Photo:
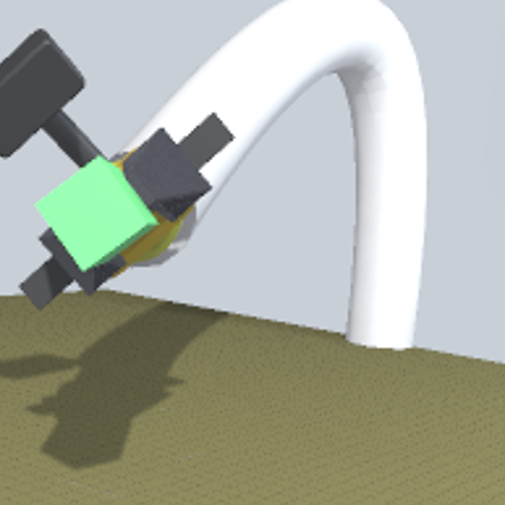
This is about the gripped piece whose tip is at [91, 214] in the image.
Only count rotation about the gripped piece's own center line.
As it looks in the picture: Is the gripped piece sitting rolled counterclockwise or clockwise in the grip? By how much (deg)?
clockwise, 5°

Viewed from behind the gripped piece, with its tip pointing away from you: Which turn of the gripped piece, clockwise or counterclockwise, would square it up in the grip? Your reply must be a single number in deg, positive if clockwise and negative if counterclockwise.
5
